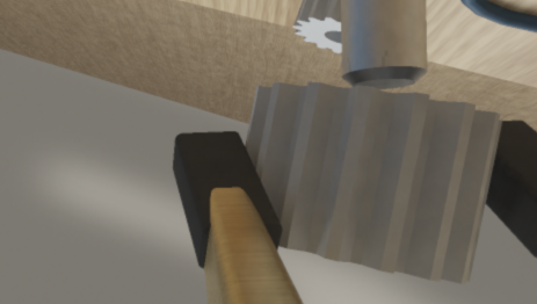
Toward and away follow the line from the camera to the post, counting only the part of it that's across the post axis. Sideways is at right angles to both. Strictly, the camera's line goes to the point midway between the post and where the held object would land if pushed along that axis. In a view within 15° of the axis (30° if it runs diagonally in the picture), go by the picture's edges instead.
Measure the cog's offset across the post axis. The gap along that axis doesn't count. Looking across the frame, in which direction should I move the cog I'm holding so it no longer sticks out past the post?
To the right.

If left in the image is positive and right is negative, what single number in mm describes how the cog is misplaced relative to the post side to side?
+1.9 mm

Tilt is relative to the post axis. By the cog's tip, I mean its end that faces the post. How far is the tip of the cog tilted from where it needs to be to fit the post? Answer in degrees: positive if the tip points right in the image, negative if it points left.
+10.5°

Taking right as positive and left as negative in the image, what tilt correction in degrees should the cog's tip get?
-10.5°
